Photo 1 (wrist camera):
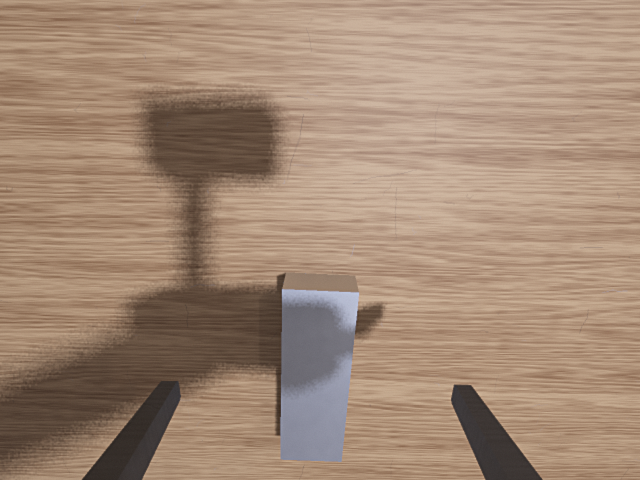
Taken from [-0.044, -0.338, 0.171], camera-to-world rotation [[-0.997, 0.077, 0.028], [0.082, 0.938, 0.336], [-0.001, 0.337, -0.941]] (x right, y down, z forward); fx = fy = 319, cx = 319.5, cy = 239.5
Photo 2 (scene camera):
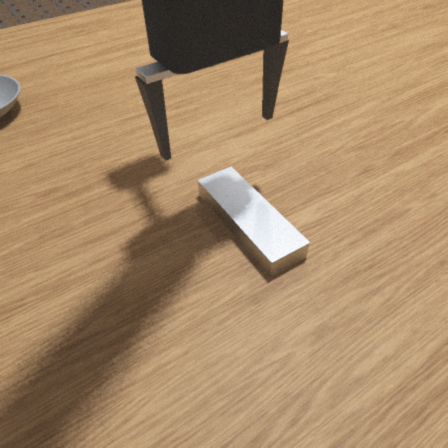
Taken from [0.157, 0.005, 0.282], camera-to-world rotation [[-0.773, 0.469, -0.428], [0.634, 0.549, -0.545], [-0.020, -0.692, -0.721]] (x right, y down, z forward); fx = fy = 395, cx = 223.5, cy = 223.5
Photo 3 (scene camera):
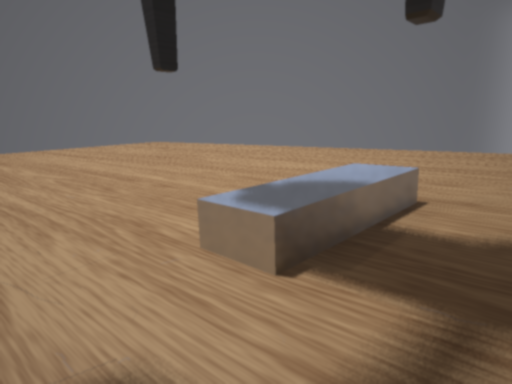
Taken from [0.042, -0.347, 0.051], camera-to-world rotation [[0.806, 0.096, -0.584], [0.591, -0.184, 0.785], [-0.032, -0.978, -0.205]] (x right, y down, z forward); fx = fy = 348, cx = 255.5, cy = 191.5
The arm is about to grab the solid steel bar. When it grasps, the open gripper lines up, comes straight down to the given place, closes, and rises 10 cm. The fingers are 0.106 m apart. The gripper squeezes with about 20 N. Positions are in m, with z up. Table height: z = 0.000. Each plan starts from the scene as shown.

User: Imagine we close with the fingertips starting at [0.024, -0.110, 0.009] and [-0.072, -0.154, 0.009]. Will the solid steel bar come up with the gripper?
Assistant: No

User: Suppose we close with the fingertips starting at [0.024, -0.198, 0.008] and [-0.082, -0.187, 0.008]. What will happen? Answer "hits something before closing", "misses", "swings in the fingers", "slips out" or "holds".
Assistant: holds

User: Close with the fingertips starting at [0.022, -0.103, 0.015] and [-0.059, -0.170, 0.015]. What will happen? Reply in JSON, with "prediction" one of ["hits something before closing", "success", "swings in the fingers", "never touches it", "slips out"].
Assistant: {"prediction": "slips out"}

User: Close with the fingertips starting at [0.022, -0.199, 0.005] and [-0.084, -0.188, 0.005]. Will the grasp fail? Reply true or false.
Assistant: false
